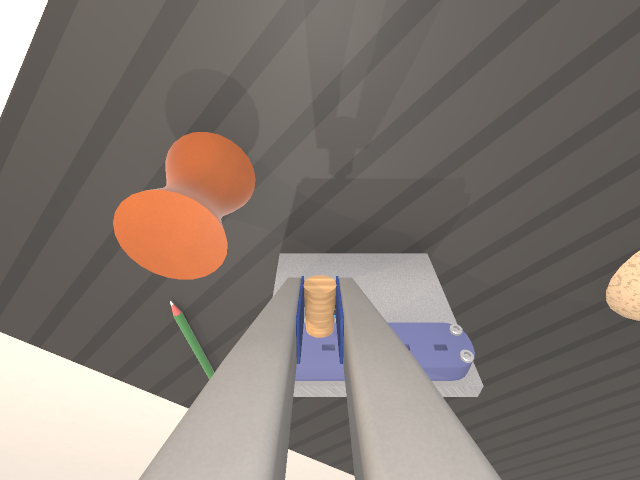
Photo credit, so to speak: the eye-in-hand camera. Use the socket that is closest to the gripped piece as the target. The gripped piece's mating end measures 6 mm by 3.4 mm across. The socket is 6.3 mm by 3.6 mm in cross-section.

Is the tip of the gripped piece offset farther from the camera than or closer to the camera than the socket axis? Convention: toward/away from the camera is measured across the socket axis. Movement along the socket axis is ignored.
farther
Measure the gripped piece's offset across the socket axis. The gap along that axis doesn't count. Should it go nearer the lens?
Yes
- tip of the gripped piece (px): (319, 335)
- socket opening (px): (328, 347)
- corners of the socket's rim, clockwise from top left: (322, 344), (334, 344), (335, 350), (322, 350)
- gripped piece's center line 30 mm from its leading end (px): (319, 290)
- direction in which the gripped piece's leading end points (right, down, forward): [0.00, 0.81, 0.59]
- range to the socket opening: 16.8 cm
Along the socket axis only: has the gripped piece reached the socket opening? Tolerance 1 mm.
no
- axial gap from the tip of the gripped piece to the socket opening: 5.6 mm
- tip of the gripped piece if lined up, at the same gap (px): (328, 340)
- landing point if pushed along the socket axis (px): (319, 342)
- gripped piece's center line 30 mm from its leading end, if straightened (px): (319, 290)
